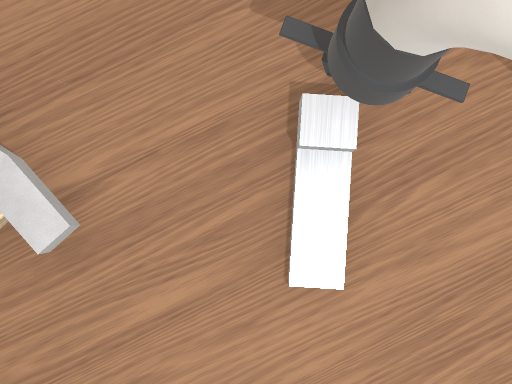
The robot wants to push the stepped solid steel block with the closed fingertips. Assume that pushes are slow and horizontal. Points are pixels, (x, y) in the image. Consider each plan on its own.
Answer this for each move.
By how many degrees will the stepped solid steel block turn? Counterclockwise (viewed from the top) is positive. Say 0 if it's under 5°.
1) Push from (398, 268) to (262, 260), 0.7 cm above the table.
-41
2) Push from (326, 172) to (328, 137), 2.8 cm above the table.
0
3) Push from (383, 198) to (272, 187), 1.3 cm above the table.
-55
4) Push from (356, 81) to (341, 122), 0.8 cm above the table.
0
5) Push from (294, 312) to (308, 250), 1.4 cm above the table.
0
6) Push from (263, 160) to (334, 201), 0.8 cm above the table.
24
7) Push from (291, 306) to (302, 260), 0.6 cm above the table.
0
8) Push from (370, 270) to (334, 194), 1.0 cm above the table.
-17
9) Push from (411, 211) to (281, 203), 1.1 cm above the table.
-48
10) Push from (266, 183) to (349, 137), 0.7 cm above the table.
-33
